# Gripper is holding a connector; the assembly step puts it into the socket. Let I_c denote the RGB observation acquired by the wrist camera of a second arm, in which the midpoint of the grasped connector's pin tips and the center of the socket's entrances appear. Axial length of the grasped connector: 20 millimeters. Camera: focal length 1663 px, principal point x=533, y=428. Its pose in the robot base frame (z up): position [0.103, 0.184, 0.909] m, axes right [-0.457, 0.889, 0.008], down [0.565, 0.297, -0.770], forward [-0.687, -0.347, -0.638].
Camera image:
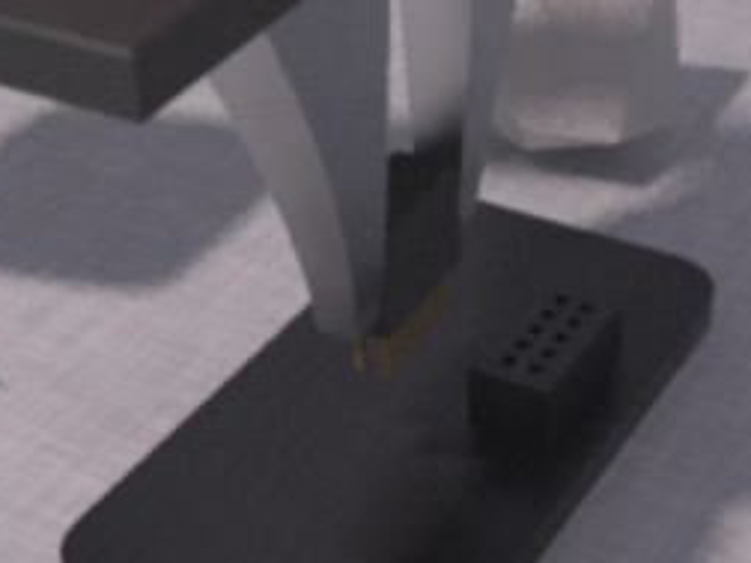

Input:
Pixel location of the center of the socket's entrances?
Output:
x=547, y=333
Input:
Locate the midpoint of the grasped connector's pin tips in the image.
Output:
x=402, y=337
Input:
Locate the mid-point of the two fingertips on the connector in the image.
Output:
x=401, y=271
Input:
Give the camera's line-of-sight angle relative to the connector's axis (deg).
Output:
55°
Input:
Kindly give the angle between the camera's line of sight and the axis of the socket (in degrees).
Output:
54°
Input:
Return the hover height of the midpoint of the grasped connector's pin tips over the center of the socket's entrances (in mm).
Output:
2 mm
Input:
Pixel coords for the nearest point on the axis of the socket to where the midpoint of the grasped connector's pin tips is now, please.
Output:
x=547, y=322
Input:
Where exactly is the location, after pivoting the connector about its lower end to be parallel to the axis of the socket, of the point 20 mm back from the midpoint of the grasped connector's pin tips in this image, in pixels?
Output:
x=395, y=195
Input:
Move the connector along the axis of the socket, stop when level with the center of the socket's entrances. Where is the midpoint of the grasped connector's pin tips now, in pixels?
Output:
x=403, y=348
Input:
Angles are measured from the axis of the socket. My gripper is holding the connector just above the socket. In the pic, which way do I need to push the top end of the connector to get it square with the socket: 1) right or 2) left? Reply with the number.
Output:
1
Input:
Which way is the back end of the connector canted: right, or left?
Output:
It's canted left.
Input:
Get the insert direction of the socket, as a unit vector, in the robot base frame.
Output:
[0.00, 0.00, -1.00]
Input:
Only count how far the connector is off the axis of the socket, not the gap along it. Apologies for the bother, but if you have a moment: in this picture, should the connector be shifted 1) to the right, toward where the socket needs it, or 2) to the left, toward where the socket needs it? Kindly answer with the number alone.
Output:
1
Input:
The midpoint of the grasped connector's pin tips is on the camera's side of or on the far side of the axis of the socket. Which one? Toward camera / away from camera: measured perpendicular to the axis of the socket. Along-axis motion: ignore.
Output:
Camera's side
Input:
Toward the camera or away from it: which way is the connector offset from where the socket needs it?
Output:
Toward
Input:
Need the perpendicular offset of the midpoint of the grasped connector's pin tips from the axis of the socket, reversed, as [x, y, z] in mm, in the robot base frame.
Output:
[-11.0, 14.1, 0.0]
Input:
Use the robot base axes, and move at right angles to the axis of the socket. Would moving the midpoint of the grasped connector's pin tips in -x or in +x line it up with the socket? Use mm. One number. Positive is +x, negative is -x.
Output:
-11
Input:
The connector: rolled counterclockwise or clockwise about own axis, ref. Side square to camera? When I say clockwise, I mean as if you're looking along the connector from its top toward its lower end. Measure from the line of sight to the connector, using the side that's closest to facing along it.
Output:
Clockwise
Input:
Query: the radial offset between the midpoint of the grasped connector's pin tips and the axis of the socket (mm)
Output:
18 mm
